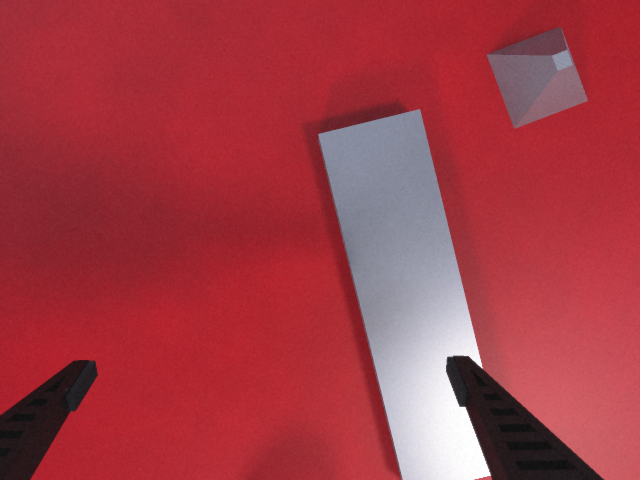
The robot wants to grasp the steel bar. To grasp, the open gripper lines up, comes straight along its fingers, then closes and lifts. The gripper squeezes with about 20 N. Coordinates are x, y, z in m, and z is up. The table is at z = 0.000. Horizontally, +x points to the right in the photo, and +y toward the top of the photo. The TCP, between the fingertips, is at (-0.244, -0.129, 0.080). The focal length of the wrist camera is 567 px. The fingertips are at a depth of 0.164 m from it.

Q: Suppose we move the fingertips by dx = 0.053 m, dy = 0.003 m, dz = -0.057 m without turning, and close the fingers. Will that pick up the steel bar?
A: No.

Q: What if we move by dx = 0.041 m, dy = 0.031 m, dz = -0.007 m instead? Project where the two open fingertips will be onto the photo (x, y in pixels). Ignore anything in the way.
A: (241, 259) and (575, 255)
